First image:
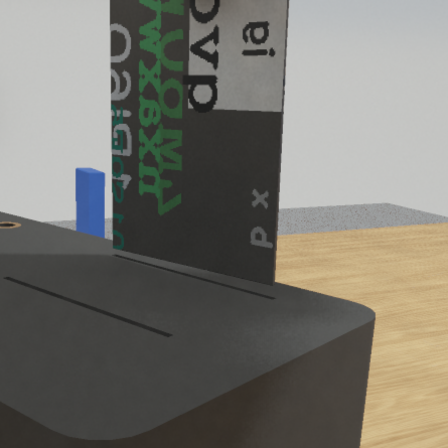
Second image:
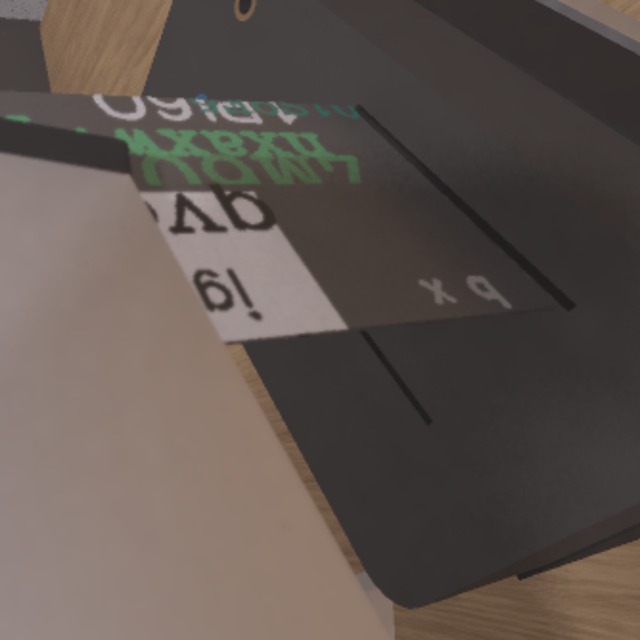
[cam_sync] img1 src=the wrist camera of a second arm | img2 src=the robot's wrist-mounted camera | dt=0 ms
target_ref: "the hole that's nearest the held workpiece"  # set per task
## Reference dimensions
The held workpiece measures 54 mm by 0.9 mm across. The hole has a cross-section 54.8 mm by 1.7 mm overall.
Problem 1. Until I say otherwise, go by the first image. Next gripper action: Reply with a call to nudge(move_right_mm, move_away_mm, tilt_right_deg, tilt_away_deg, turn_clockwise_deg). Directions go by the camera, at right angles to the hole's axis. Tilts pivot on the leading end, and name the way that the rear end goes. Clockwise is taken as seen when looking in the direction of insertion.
nudge(0.1, 0.0, 1, 0, 0)
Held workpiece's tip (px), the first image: (186,265)
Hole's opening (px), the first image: (185,274)
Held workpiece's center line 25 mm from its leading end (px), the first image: (187,167)
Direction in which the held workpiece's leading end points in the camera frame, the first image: [-0.02, 0.97, 0.26]
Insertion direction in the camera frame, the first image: [-0.04, 0.96, 0.26]
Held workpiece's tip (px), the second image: (434,189)
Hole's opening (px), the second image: (444,189)
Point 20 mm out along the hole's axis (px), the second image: (360,191)
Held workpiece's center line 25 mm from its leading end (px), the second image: (323,191)
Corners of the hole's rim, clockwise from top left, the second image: (359,104), (573,302), (564,308), (355,111)
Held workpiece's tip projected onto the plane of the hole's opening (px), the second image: (444,189)
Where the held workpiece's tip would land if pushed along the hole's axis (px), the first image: (185,274)
